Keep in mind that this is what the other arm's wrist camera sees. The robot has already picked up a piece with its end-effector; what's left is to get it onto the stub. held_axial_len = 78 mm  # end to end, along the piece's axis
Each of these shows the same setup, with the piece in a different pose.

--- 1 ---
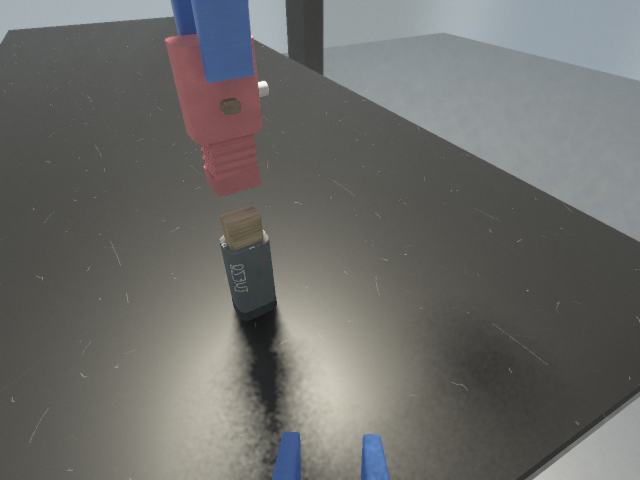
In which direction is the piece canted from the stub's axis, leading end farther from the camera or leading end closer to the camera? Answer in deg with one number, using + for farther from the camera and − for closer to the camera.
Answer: 0
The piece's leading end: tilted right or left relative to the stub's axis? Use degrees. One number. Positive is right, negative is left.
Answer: 0
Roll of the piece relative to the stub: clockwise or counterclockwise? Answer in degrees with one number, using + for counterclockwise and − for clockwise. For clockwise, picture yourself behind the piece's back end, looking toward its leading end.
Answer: 0
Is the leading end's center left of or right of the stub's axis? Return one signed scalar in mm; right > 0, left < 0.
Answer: -0.5
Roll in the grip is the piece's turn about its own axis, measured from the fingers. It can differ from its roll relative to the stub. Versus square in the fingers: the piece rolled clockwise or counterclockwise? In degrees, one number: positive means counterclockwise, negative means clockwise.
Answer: 0
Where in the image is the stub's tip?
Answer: [240, 215]
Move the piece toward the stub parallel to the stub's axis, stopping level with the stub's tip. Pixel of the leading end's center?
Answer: [238, 208]
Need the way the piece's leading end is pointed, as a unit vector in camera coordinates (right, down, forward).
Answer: [0.01, 0.78, 0.62]

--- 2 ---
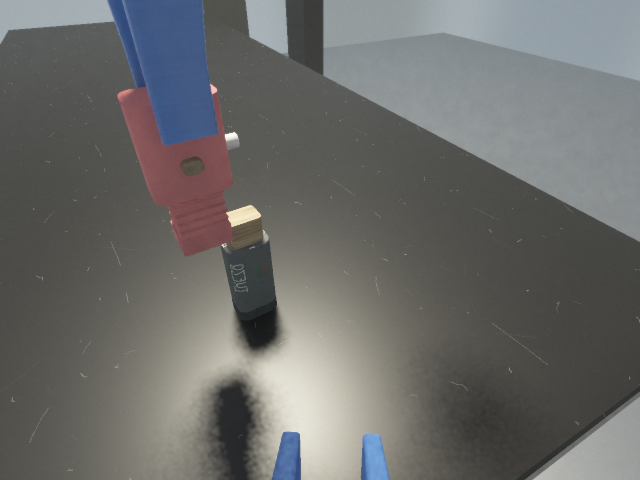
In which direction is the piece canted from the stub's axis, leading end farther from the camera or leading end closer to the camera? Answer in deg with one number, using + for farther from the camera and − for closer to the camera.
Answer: 0
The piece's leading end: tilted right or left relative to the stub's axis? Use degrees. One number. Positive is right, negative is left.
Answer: 0
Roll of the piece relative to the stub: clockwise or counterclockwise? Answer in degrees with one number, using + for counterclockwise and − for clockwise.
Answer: -1
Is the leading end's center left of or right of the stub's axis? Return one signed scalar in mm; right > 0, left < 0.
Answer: -22.2
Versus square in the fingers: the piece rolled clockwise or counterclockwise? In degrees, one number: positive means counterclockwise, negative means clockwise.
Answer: 0
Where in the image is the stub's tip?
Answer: [240, 215]
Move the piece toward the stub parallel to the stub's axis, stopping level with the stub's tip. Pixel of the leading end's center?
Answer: [206, 244]
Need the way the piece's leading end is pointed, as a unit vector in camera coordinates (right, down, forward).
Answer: [0.01, 0.78, 0.62]

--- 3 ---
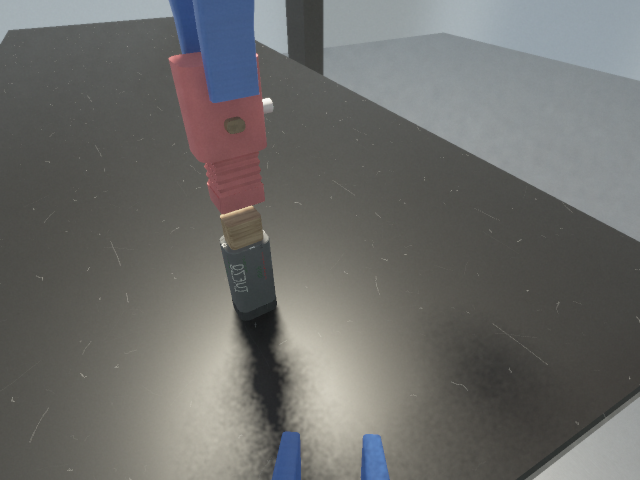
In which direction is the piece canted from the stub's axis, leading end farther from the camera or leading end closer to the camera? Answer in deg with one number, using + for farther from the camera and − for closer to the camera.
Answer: 0
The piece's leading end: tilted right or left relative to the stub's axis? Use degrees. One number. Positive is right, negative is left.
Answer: 0
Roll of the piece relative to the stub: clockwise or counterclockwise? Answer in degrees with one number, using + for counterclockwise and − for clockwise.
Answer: 0
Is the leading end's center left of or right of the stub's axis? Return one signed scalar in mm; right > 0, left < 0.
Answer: 0.0
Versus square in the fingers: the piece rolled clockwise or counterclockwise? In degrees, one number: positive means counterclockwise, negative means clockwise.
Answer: 0
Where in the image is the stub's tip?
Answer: [240, 215]
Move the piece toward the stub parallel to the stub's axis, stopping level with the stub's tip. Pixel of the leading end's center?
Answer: [240, 215]
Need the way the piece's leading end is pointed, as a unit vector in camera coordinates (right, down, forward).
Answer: [0.01, 0.78, 0.62]

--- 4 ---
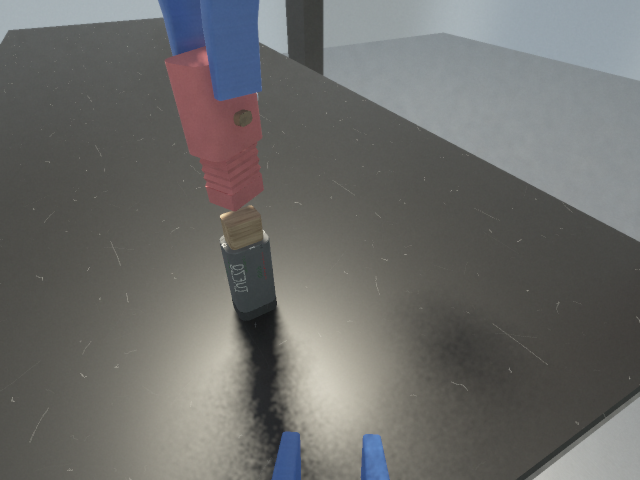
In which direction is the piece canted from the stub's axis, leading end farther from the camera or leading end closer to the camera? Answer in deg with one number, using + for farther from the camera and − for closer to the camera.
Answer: +1
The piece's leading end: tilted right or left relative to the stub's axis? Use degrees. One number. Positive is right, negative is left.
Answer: +1
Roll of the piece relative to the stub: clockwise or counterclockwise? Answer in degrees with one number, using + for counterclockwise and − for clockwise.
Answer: +26
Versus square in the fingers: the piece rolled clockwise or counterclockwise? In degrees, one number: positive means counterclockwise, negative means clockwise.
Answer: +18
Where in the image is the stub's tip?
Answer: [240, 215]
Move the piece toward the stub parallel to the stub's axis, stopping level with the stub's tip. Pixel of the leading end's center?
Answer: [240, 212]
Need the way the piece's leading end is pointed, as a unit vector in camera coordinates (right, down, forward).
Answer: [0.03, 0.77, 0.64]

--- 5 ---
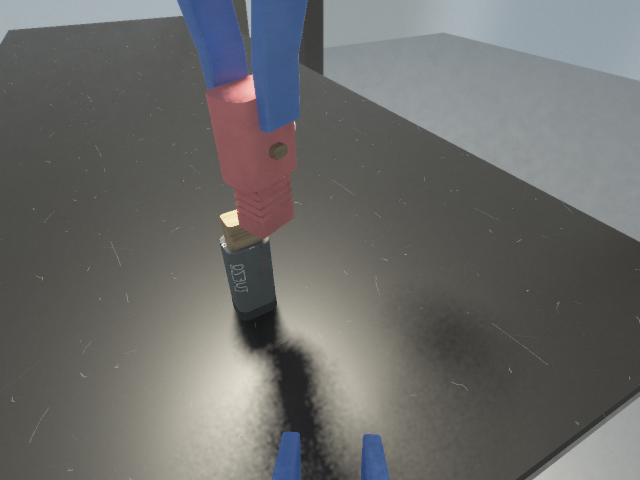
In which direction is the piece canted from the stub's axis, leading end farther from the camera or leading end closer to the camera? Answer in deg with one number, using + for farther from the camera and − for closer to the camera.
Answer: +1
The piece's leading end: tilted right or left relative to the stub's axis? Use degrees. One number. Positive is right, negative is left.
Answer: +1
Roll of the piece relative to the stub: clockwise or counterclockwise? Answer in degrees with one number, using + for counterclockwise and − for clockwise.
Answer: +20
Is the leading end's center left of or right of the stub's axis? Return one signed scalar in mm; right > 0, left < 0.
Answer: +15.2
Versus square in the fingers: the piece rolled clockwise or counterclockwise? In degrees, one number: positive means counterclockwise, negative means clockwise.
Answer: 0
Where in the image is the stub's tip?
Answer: [240, 215]
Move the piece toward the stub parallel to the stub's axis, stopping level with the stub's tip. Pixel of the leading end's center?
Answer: [267, 222]
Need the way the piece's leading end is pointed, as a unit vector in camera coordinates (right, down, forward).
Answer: [0.01, 0.77, 0.64]

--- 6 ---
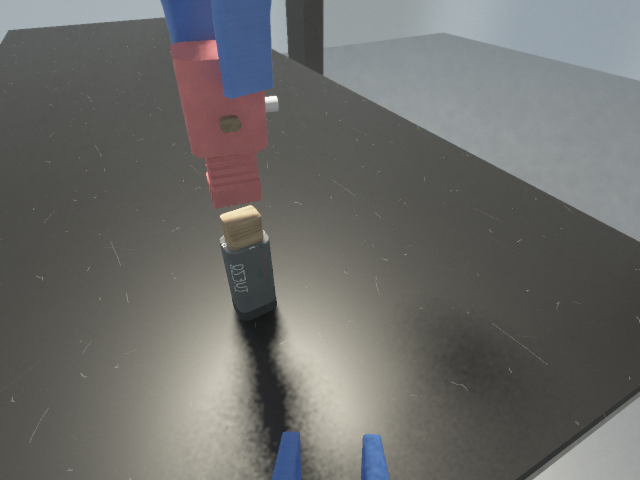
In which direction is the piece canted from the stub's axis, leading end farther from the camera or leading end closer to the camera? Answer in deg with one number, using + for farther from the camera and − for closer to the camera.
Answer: +5
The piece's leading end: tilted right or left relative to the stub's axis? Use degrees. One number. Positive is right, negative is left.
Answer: -2
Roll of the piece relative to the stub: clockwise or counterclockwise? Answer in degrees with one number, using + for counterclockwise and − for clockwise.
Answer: -12
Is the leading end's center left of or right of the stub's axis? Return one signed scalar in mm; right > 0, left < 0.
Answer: -0.9
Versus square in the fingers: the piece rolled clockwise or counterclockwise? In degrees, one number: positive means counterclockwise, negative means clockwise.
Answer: -23
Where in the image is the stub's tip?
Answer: [240, 215]
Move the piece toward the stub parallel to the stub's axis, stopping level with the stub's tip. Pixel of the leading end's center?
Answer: [239, 218]
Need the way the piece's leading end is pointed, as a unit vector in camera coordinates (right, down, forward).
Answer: [-0.05, 0.73, 0.68]

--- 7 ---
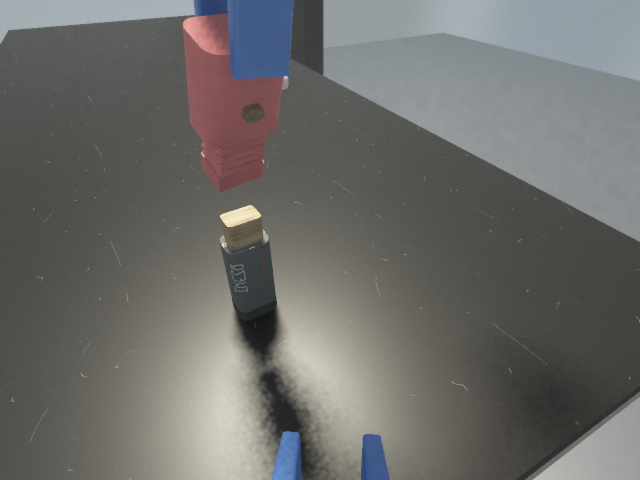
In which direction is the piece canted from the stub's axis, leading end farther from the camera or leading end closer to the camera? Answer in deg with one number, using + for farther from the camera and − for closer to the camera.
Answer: +19
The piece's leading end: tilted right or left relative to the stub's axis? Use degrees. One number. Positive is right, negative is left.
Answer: -8
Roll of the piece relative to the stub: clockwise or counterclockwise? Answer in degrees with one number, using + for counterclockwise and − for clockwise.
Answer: +7
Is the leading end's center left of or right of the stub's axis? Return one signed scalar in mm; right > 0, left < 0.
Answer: -0.3
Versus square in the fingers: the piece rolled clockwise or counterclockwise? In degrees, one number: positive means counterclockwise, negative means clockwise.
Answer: +7
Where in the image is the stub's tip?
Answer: [240, 215]
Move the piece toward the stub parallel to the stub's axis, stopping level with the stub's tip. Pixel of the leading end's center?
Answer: [240, 217]
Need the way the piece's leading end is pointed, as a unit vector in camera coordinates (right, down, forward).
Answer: [-0.21, 0.56, 0.80]
